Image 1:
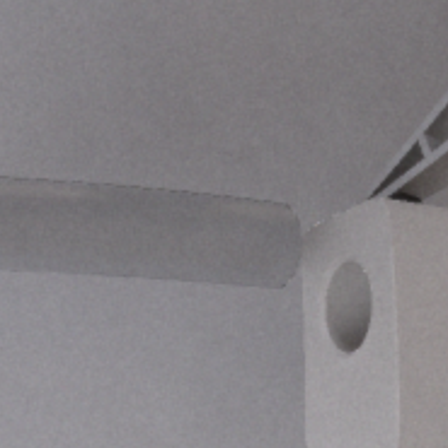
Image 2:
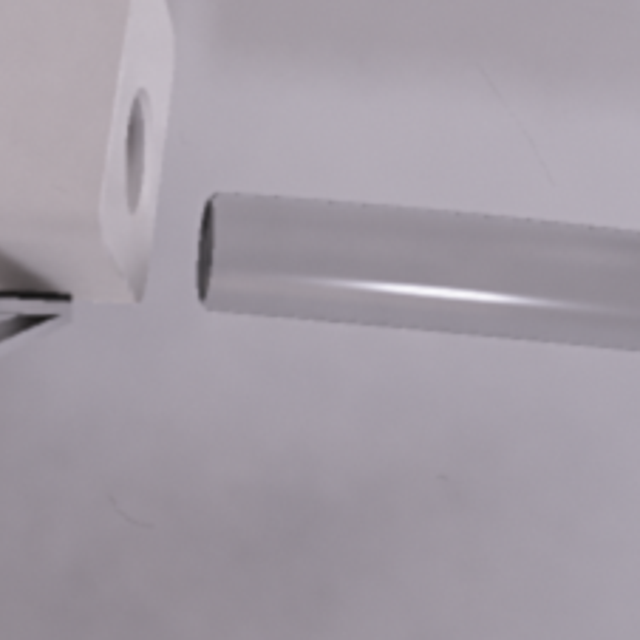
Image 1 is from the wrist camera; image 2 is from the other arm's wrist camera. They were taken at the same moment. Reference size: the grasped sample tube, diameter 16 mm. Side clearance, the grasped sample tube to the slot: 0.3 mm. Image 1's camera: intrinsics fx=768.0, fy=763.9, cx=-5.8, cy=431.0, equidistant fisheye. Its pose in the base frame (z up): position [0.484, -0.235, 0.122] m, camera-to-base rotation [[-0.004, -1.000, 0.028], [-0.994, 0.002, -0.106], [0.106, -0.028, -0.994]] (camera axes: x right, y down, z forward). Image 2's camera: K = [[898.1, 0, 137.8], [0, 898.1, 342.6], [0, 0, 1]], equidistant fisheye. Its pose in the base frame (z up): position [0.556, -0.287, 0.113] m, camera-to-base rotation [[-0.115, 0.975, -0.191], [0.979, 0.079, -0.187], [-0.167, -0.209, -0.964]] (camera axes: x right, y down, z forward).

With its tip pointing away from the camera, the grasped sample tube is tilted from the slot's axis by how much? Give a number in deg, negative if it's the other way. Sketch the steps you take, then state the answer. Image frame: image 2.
If it were straight, the grasped sample tube would be seen about 83° from end-on
It's seen about 82° from end-on
Its rear end leans 83 - 82 = 1° nearer to the camera, so its tip points further from the camera
=> +1
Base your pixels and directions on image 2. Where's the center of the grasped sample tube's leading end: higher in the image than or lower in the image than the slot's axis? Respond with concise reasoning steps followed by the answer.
Tip at [205, 251], slot at [140, 156]
Gap along the axis ≈ 9.4 mm
Pushed straight in, it lands at [136, 246]
Its miss has a component of 90.8 px toward the bottom of the picture
Scale that way ≈ 7.45 px/mm
Offset = 90.8 / 7.45 = 12.2 mm
=> Lower
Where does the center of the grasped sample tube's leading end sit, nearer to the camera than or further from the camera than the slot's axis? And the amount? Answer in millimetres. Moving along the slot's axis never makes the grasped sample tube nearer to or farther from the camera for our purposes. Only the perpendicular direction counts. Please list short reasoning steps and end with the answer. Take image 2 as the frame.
Image 2: tip at [205, 251], slot at [140, 156]
Image 1: tip at [283, 246], slot at [343, 306]
Let g be the gap along the axis, d the offset away from image 2's camera, and s the offset downward in image 2
s ≈ 12.2 mm
In image 2 it looks 9.1 mm out along the axis: 0.98 g + 0.2 d - 0.01 s = 9.1
In image 1 it looks -10.2 mm across the axis (down is positive): 0.54 d - 0.84 s = -10.2
Solving: g = 9.4 mm, d = 0.1 mm
=> 0.1 mm further
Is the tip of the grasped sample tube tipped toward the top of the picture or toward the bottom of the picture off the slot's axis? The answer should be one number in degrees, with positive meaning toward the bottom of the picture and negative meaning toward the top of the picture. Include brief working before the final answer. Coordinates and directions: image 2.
Tip at [205, 251]
50 mm back along its center line: [578, 284]
If it were straight, that would be at [576, 280]
The difference has a component of 3.9 px toward the bottom of the picture
At about 7.57 px/mm, that's 3.9 / 7.57 = 0.5 mm
Its rear end leans asin(0.5 / 50) = 1° that way, so its tip points toward the top of the picture
=> -1
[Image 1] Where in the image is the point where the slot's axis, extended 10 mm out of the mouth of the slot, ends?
[295, 302]
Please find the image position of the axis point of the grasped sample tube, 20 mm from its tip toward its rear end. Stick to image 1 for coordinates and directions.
[181, 236]
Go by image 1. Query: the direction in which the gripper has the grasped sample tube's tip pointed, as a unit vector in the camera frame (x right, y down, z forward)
[0.99, 0.01, 0.12]
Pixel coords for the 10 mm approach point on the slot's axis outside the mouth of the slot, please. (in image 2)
[215, 159]
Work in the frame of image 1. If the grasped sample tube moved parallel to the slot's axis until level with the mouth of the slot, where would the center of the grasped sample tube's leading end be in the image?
[326, 250]
